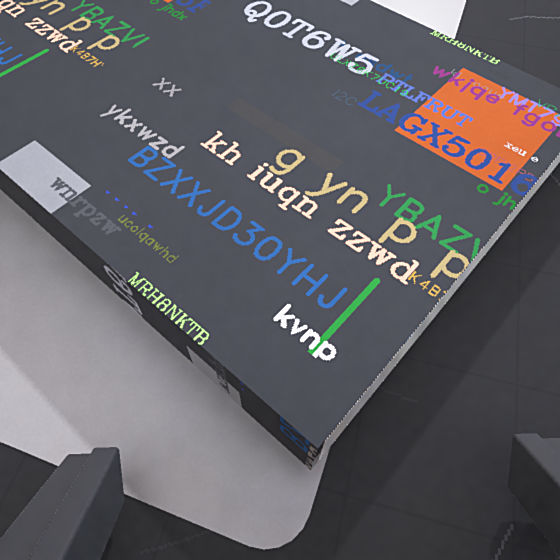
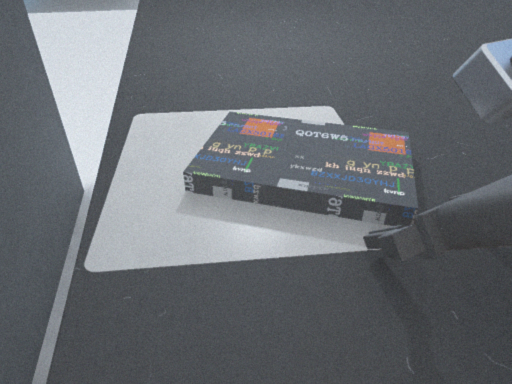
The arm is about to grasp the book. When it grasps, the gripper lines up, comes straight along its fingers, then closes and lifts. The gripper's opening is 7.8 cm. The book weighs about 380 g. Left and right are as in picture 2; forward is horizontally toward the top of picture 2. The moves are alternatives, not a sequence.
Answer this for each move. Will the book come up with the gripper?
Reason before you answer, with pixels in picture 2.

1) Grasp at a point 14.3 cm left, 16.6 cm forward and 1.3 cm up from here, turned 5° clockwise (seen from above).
Open fingertips: (199, 117) and (266, 106)
Their height above the table: 2.1 cm
Way in: clear.
The fingers overlap it by 0.4 cm from their tips.
They meet a corner or a slope.
That's too steep for friction to hold.
Answer: No.

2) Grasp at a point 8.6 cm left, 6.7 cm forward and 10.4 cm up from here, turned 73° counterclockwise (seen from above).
Open fingertips: (287, 37) and (320, 68)
Their height above the table: 11.3 cm
Way in: clear.
Between the pads: nothing. They close 12.6 cm to the side of it.
Answer: No.
